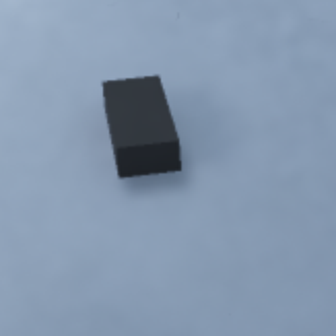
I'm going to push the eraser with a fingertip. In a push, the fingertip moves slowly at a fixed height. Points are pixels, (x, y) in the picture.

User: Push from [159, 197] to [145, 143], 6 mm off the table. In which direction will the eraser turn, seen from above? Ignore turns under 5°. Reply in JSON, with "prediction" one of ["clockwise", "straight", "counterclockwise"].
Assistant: {"prediction": "straight"}
